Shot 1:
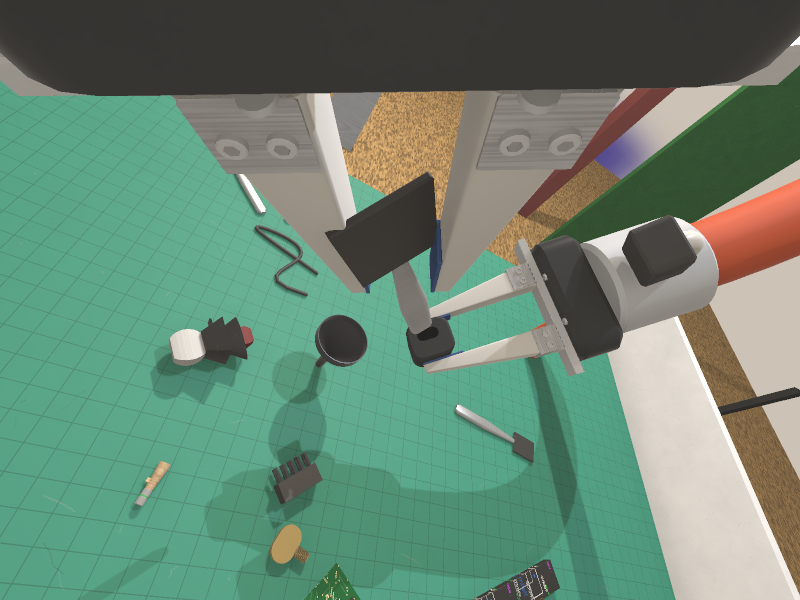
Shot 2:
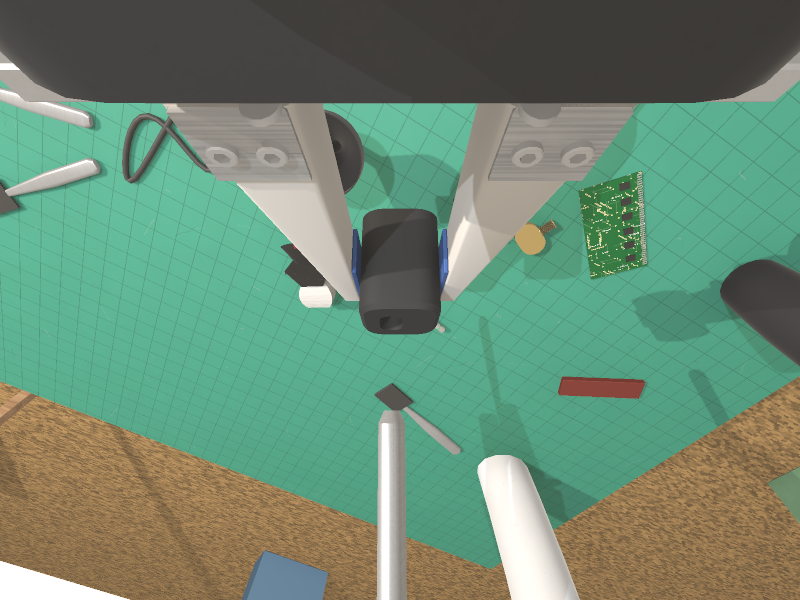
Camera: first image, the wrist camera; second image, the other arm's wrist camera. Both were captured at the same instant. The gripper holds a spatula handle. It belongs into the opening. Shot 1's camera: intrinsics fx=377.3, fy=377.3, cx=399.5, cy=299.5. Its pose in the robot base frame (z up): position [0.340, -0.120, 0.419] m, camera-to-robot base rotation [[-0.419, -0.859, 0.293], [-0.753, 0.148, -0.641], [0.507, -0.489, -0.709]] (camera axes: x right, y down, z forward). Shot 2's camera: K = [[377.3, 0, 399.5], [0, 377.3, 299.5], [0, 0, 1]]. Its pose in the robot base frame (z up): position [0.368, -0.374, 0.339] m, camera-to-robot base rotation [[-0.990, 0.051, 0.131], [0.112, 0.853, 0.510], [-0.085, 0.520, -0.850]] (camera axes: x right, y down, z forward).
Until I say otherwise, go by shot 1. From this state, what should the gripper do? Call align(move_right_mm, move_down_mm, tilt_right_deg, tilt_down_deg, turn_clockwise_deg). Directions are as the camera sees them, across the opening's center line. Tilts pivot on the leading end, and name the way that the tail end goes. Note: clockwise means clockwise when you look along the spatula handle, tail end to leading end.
align(4.5, -1.8, 4, -2, 14)
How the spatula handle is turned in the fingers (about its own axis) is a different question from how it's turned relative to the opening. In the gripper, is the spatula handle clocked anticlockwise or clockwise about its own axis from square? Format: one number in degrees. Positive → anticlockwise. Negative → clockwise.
29.9
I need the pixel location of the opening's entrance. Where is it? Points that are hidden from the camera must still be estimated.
[427, 333]
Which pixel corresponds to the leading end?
[421, 326]
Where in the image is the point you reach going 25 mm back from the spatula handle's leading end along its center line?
[418, 317]
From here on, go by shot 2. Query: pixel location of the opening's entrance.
[391, 323]
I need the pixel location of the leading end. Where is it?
[392, 410]
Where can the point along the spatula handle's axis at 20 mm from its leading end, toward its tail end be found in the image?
[392, 476]
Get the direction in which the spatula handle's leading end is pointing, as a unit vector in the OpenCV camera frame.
[-0.01, -0.96, 0.29]
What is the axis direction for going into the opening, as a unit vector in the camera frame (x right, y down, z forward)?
[0.00, -0.93, 0.37]
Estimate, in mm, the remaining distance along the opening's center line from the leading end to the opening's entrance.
29 mm
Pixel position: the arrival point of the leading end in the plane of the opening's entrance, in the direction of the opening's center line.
[392, 327]
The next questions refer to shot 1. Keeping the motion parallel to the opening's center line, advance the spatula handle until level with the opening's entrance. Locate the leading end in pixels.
[421, 336]
